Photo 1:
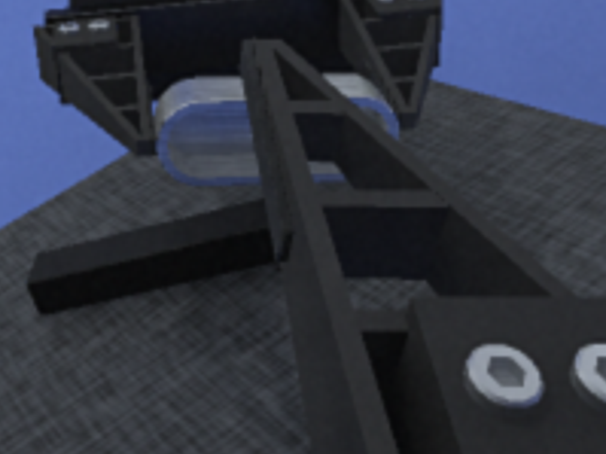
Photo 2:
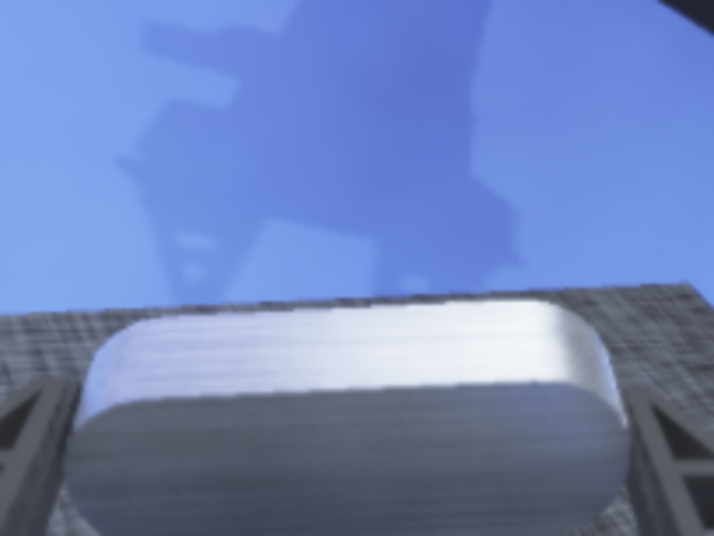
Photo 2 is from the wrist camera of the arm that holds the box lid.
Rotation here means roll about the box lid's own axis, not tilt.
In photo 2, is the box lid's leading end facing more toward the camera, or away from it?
away
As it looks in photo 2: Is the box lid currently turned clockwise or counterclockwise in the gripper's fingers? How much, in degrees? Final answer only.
counterclockwise, 5°
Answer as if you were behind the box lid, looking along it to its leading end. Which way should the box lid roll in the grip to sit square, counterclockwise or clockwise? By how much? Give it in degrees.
clockwise, 5°
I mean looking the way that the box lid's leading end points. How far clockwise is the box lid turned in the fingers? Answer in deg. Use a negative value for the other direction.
-5
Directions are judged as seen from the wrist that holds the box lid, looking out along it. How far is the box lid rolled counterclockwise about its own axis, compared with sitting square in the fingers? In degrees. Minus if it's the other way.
5
